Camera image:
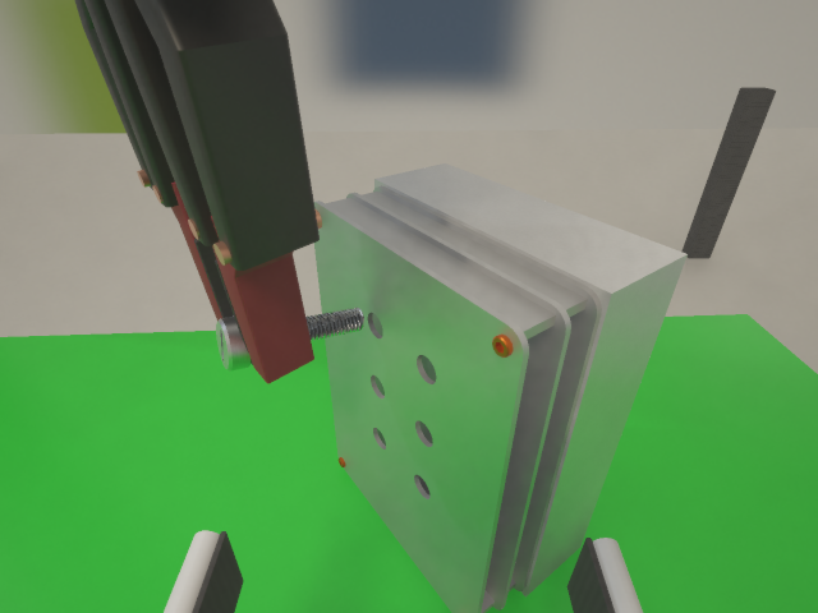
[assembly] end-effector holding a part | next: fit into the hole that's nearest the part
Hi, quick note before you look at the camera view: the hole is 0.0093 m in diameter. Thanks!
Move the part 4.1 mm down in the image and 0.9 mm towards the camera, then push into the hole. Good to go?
No. Swing the part's back end 9 degrees down in the image, pivoting on its leading end. Then make that move, and slide it straight in.

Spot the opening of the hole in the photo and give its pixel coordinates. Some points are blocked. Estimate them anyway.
[375, 325]

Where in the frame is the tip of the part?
[359, 318]

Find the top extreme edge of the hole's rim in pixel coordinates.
[369, 312]

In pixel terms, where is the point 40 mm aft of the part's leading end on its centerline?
[234, 343]

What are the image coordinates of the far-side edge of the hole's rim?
[369, 327]

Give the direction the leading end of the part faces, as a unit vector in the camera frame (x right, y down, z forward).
[0.84, -0.16, 0.52]

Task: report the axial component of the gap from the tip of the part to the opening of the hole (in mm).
4.0 mm

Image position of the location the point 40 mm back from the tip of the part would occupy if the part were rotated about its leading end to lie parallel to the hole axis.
[239, 365]

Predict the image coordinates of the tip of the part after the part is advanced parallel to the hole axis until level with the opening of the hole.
[369, 314]
